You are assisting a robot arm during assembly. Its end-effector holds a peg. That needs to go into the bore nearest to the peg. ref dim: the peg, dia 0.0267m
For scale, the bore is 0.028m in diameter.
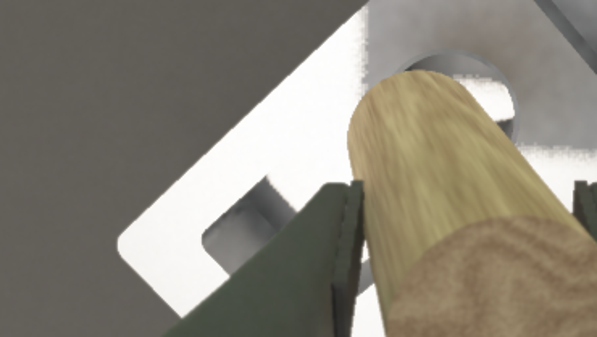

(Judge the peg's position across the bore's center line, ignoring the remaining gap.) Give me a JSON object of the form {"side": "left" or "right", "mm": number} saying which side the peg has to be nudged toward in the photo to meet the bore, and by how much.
{"side": "right", "mm": 3}
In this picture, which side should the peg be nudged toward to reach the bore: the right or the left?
It should be nudged toward the right.
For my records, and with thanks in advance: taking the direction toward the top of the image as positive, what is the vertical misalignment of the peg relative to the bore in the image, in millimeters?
+2 mm
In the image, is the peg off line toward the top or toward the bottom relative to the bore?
Toward the top
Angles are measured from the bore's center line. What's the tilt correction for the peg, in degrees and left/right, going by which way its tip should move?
15° right
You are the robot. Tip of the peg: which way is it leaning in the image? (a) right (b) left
b
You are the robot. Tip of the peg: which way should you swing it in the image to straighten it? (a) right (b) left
a
